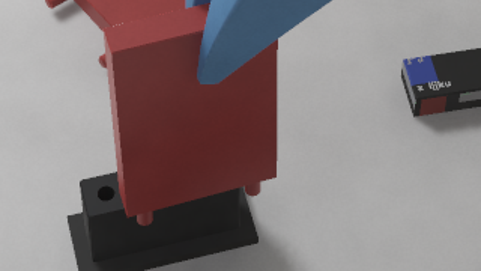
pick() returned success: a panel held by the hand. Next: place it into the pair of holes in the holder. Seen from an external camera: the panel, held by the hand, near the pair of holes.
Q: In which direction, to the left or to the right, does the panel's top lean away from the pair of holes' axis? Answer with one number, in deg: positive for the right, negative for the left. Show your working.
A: Lower end at (199, 205)
50 mm back along its center line: (194, 92)
If it were straight, that would be at (196, 99)
The difference has a component of 2.1 px to the left
At about 3.83 px/mm, that's 2.1 / 3.83 = 0.5 mm
Its top leans asin(0.5 / 50) = 1° that way, so its lower end points to the right
Final answer: -1
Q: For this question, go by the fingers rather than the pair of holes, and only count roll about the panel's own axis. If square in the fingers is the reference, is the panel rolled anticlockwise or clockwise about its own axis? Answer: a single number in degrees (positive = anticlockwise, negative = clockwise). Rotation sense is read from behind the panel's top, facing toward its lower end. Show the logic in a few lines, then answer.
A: Across its lower end, its midline runs from (137, 222) to (260, 188)
Square in the fingers, that would run from (137, 222) to (260, 188)
So it's rolled about 0°
Final answer: 0
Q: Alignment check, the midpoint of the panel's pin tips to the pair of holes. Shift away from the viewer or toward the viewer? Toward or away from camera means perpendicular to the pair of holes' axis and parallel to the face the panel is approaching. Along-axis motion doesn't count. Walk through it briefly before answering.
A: Lower end at (199, 205), pair of holes at (159, 181)
Gap along the axis ≈ 6.7 mm
Pushed straight in, it lands at (199, 218)
Its miss has a component of 39.3 px toward the viewer
Scale that way ≈ 2.99 px/mm
Offset = 39.3 / 2.99 = 13.1 mm
Final answer: away
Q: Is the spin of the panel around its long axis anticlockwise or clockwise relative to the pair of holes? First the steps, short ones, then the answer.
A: Across its lower end, its midline runs from (137, 222) to (260, 188)
Matched to the pair of holes, that would run from (136, 220) to (260, 191)
So it's rolled about 2° anticlockwise
Final answer: anticlockwise
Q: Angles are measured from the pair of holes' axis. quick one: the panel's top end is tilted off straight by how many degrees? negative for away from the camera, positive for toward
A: -3°
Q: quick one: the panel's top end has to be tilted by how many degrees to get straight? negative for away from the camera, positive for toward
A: +3°
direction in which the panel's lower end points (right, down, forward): [-0.01, 0.74, 0.67]
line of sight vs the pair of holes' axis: 33 deg
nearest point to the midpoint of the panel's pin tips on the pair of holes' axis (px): (159, 168)
